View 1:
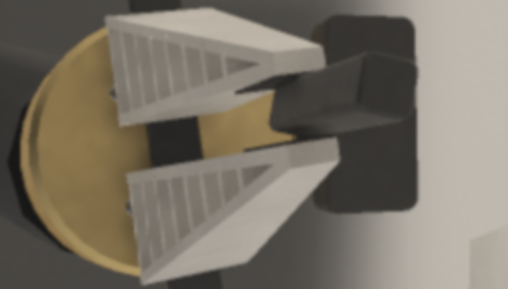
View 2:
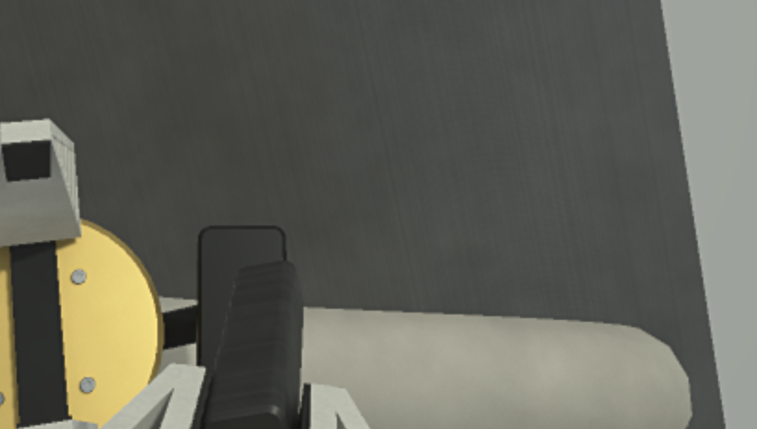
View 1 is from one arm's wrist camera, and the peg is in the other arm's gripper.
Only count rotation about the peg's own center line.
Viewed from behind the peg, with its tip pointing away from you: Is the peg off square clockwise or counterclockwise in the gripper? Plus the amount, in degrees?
Counterclockwise, 19.2°
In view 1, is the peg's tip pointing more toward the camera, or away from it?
Toward
